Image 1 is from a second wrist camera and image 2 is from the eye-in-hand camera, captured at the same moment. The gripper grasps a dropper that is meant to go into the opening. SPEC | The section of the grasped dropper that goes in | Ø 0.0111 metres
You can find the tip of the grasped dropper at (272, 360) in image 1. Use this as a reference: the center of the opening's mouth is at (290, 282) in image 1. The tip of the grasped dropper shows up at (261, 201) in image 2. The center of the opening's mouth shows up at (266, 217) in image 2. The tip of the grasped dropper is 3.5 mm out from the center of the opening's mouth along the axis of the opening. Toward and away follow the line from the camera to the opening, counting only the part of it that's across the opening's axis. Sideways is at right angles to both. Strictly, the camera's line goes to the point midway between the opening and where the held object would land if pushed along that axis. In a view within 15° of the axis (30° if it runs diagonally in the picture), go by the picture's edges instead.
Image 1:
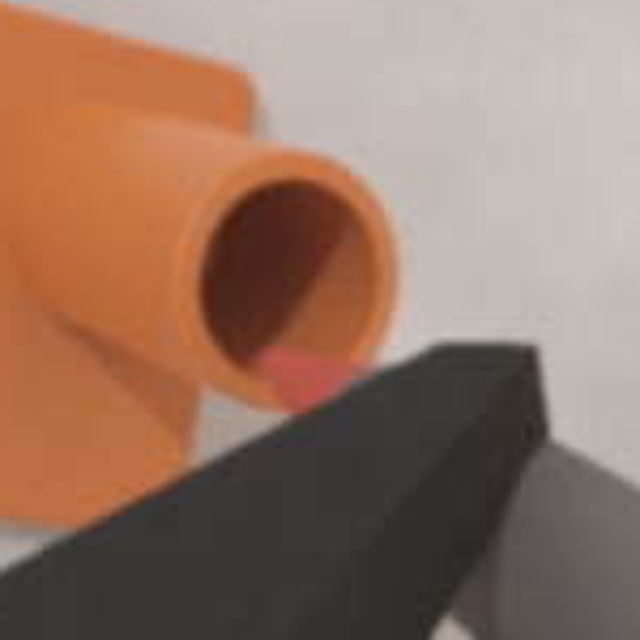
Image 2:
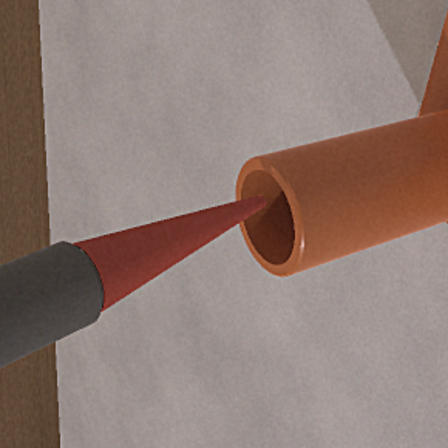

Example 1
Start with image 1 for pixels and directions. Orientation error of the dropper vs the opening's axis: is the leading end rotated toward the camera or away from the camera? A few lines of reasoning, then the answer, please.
If it were straight, the dropper would be seen about 27° from end-on
It's seen about 17° from end-on
Its tail end leans 27 - 17 = 10° toward the camera, so its leading end points away from the camera
=> away
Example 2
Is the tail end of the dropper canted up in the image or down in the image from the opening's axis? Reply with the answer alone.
down
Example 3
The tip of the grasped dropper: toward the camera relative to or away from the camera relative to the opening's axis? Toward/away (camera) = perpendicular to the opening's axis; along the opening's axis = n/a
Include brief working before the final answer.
Image 1: leading end at (272, 360), opening at (290, 282)
Image 2: leading end at (261, 201), opening at (266, 217)
Let g be the gap along the axis, d the offset away from image 1's camera, and s the offset downward in image 1
s ≈ 6.7 mm
In image 1 it looks 0.4 mm out along the axis: 0.45 g + 0.89 d - 0.03 s = 0.4
In image 2 it looks 0.1 mm out along the axis: 0.87 g + 0.29 d - 0.4 s = 0.1
Solving: g = 3.6 mm, d = -1.1 mm
=> toward
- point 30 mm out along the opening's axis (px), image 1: (459, 341)
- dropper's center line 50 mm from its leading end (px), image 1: (457, 496)
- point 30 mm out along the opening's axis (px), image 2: (109, 263)
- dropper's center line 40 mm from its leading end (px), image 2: (57, 290)
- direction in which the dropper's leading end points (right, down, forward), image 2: [0.63, -0.25, 0.74]
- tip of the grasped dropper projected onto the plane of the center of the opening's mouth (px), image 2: (278, 196)
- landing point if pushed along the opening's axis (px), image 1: (255, 352)
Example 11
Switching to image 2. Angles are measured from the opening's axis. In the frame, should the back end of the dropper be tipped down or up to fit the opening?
up
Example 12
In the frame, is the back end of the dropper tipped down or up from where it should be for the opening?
down
